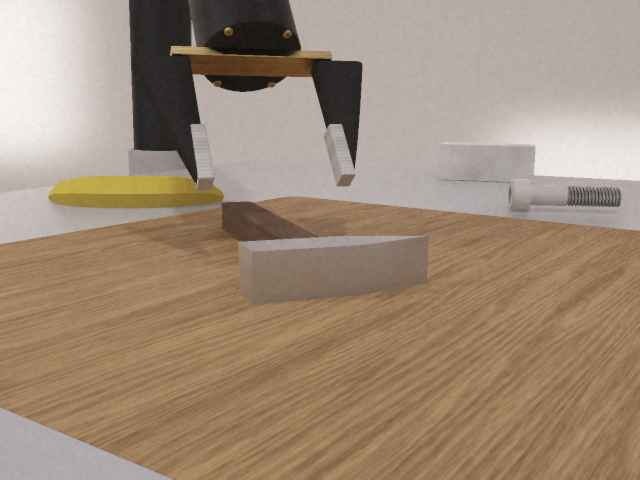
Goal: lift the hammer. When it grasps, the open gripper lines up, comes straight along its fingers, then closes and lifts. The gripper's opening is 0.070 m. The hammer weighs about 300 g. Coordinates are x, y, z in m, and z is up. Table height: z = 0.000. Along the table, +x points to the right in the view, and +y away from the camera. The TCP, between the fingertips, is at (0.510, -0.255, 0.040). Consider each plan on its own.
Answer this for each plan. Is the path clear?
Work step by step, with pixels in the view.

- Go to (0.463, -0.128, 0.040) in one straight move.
Path of the gripper's tip: (278, 182) to (221, 162)
Height above the table: 0.040 m to 0.040 m
Nothing is in the way.
Answer: Yes.

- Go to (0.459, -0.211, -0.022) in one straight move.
Path of the gripper's tip: (278, 182) to (198, 276)
Height above the table: 0.040 m to -0.022 m
After 0.055 m, a finger hits the table at (153, 249).
Answer: No.

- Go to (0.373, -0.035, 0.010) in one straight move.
Path of the gripper's tip: (278, 182) to (128, 187)
Height above the table: 0.040 m to 0.010 m
After 0.201 m, a finger hits the banana at (102, 177).
Answer: No.
